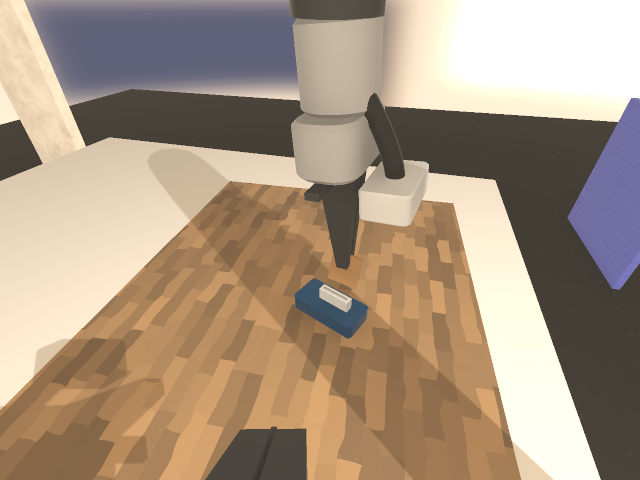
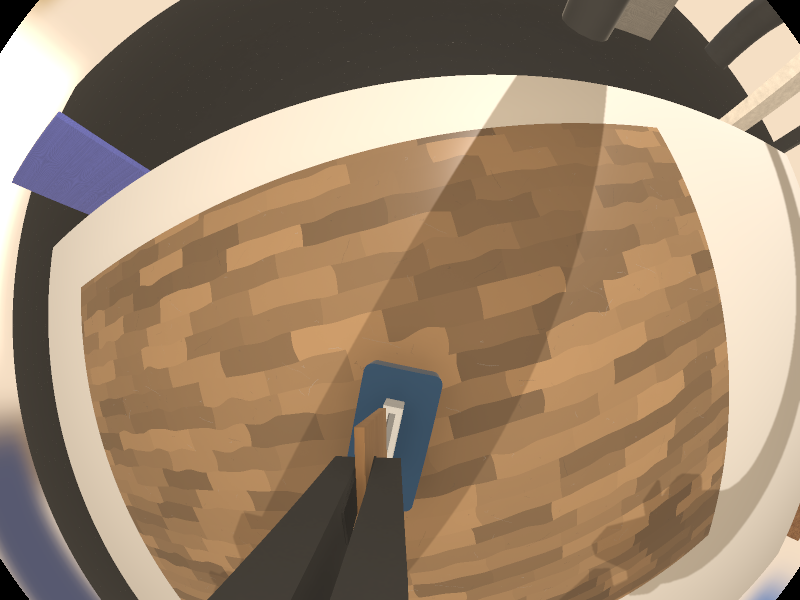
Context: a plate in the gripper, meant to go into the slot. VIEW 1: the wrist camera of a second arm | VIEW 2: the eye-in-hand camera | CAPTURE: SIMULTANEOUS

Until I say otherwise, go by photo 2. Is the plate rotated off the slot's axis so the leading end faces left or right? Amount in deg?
Right, 4°
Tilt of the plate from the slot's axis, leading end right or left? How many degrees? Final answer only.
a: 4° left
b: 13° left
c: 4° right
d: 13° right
c
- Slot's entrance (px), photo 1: (335, 293)
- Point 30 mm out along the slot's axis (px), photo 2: (376, 475)
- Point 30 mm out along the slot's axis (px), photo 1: (336, 271)
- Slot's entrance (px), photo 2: (385, 445)
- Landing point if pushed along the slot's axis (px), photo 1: (340, 296)
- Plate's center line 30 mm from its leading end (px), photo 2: (366, 473)
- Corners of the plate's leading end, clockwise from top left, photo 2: (379, 408), (386, 408), (387, 483), (380, 482)
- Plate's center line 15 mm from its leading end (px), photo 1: (344, 271)
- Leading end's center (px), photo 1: (341, 282)
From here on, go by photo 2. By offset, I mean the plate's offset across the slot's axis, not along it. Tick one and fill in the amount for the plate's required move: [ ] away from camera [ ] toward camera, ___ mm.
Away from camera, 6.9 mm
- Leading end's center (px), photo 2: (383, 446)
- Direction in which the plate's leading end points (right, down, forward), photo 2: [0.09, 0.21, 0.97]
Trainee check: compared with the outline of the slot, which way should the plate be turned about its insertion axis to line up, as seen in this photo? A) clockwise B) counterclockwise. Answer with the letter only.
A
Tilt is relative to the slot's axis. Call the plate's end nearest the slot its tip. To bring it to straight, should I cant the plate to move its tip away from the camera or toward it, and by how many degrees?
Tip toward the camera, 6°
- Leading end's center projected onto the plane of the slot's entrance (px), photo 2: (388, 430)
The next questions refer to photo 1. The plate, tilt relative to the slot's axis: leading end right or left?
Left
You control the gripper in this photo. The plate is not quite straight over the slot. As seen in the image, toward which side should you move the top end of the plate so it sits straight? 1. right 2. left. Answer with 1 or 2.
2
